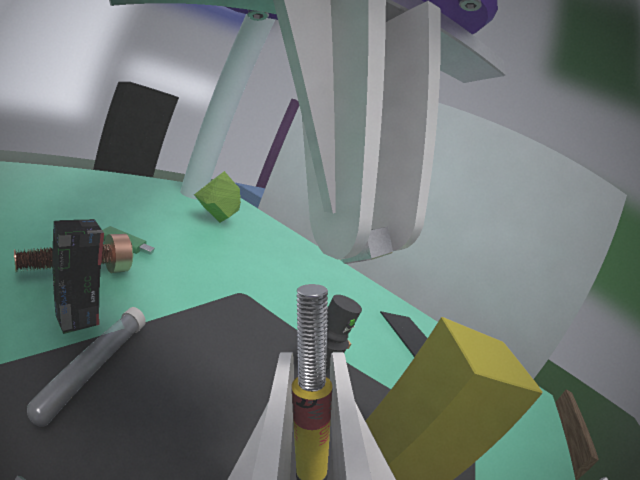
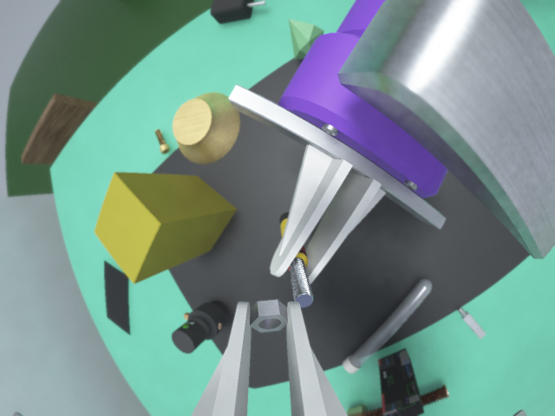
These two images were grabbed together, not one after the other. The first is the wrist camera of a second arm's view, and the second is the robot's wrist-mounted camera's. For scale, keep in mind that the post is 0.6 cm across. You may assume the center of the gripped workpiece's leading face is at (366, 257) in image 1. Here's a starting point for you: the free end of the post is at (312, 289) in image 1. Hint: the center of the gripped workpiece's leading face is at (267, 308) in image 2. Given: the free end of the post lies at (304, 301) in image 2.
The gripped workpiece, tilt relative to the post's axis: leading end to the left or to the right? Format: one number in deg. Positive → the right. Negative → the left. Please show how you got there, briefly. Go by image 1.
Leading end at (366, 257)
10 mm back along its center line: (355, 207)
If it were straight, that would be at (368, 206)
The difference has a component of 12.6 px to the left
At about 5.2 px/mm, that's 12.6 / 5.2 = 2.4 mm
Its rear end leans asin(2.4 / 10) = 14° that way, so its leading end points to the right
Answer: 14

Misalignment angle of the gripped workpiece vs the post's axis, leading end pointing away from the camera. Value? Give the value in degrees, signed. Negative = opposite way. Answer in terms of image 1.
-10

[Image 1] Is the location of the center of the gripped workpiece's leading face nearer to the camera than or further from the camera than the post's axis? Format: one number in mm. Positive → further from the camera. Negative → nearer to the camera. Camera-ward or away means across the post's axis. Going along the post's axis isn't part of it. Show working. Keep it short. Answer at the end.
Image 1: leading end at (366, 257), post at (312, 289)
Image 2: leading end at (267, 308), post at (304, 301)
Let g be the gap along the axis, d the offset away from image 1's camera, and s the offset to the right in image 1
s ≈ 10.1 mm
In image 1 it looks 6.0 mm out along the axis: 0.93 g + 0.37 d - 0.04 s = 6.0
In image 2 it looks -10.6 mm across the axis (right is positive): -0.72 d - 0.69 s = -10.6
Solving: g = 4.9 mm, d = 5.0 mm
Answer: 5.0

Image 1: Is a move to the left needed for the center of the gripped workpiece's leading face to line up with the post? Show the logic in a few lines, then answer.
Leading end at (366, 257), post at (312, 289)
Gap along the axis ≈ 5.0 mm
Pushed straight on, it lands at (365, 281)
Its miss has a component of 52.6 px to the right
Scale that way ≈ 5.22 px/mm
Offset = 52.6 / 5.22 = 10.1 mm
Answer: yes
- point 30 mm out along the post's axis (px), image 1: (312, 121)
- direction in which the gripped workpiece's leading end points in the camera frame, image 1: [0.22, 0.98, 0.03]
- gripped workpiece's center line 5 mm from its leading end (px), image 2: (269, 323)
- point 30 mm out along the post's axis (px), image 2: (319, 384)
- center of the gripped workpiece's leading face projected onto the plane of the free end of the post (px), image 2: (267, 298)

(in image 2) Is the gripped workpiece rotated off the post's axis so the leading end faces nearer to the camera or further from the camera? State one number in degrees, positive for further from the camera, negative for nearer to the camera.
-17

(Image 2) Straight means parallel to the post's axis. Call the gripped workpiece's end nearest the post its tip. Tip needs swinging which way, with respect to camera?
Away from the camera.
